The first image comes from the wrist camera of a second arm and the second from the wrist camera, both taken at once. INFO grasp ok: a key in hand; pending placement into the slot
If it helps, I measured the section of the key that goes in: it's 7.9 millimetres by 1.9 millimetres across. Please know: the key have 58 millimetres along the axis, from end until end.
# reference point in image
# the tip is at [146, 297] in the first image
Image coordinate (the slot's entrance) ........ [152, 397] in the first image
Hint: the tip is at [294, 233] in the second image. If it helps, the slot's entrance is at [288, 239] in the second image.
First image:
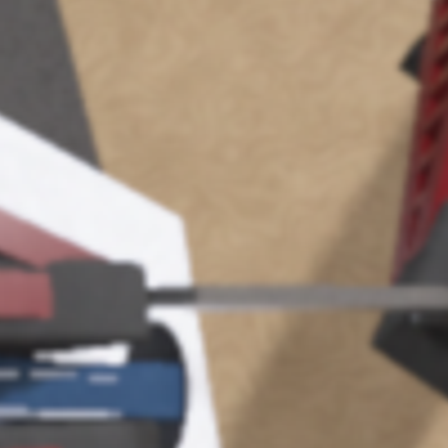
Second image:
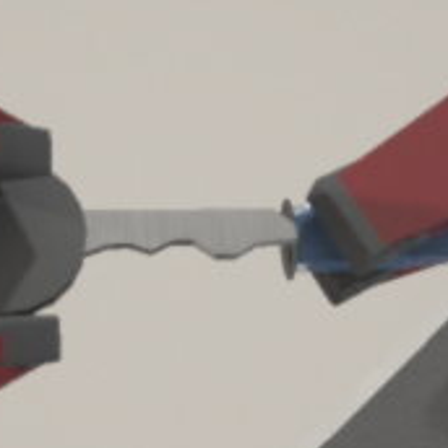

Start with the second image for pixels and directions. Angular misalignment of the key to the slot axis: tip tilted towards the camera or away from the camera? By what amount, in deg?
2° away
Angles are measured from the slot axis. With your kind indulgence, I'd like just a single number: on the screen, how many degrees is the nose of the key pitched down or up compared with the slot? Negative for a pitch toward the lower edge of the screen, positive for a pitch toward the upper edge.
-2°
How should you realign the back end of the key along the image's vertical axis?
Tilt it down
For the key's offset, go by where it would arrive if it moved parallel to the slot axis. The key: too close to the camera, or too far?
Too close
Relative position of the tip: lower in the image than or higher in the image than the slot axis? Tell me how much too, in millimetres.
1 mm higher
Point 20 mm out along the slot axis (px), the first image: [342, 403]
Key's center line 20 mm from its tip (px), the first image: [333, 299]
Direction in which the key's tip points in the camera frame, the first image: [-0.84, 0.03, -0.55]
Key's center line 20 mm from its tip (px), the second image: [166, 234]
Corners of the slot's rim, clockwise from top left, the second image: [286, 214], [292, 259], [290, 264], [284, 220]
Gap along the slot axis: 1 mm
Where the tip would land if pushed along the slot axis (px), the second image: [301, 233]
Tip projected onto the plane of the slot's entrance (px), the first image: [135, 297]
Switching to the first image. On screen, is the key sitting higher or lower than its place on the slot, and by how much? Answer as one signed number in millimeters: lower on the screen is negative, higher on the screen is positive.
+9 mm
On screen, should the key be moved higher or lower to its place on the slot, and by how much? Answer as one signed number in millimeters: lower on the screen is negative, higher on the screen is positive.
-9 mm
